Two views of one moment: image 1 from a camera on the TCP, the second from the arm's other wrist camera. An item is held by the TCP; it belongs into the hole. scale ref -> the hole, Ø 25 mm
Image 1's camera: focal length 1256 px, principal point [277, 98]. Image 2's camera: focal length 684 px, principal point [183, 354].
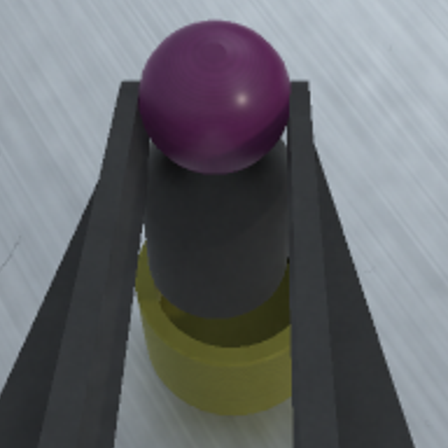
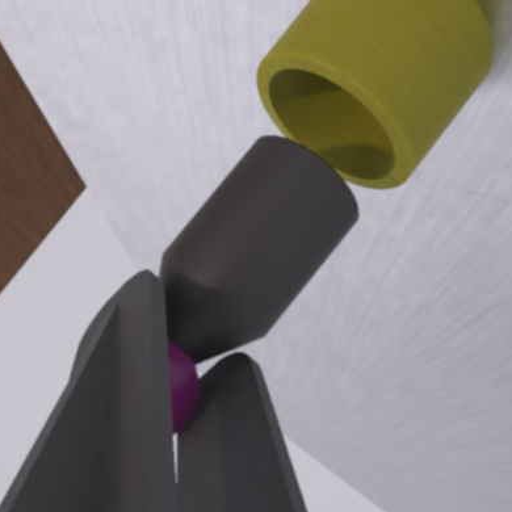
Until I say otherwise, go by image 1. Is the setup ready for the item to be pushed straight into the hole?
No. Shift the item 2.1 mm to the right and 1.7 mm further from the camera. Then push it straight in.
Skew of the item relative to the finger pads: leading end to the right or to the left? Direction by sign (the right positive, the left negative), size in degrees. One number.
-1
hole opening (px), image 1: [232, 273]
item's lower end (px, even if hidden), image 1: [218, 255]
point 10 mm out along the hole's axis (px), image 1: [231, 244]
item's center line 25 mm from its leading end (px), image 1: [216, 171]
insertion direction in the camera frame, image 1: [-0.01, 0.56, 0.83]
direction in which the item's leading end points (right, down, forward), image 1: [-0.03, 0.56, 0.83]
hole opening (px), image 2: [329, 127]
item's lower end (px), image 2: [307, 180]
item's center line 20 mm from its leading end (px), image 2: [230, 274]
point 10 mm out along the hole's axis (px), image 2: [292, 174]
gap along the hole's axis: 9.7 mm
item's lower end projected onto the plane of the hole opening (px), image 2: [343, 134]
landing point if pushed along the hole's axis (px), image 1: [219, 283]
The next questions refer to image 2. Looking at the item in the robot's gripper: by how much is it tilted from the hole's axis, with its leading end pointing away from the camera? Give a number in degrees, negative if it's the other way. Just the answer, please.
0
